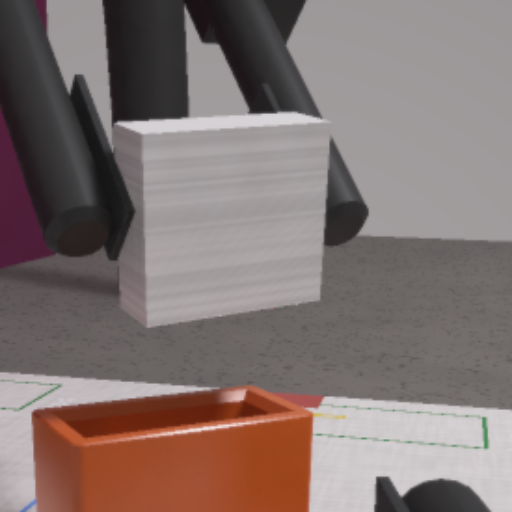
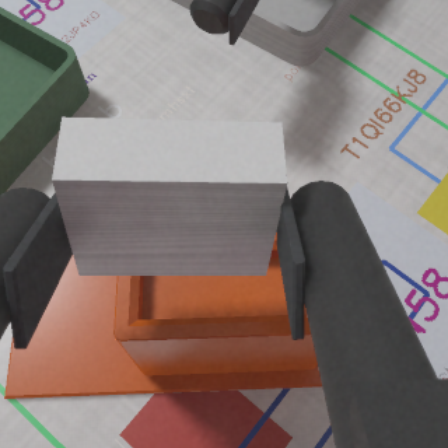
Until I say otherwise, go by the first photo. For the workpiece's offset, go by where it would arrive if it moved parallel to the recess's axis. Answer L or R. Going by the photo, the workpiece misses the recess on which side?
R

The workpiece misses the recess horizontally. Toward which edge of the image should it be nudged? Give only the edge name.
left

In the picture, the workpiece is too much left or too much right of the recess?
Too much right

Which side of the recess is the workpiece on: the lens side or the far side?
the far side

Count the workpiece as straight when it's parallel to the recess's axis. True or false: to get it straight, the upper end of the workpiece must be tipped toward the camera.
False
